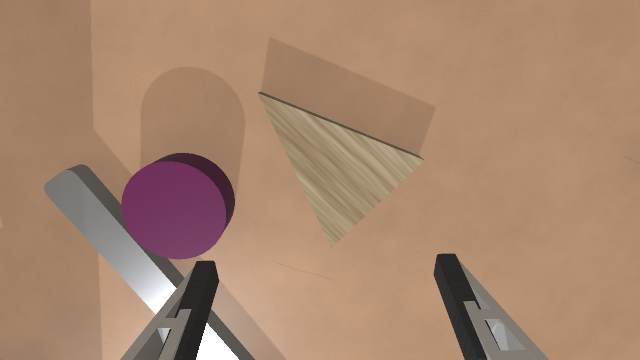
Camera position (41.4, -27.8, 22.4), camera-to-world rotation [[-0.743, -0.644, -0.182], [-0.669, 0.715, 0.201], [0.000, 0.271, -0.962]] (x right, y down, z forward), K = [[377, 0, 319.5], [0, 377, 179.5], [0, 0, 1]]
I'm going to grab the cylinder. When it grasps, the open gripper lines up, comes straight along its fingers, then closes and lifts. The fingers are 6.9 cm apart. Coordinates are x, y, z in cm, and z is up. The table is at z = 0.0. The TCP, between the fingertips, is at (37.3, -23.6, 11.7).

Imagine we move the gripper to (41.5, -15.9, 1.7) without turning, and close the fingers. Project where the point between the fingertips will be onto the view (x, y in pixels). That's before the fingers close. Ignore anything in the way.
(183, 226)

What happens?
It's held firmly, and lifts cleanly.
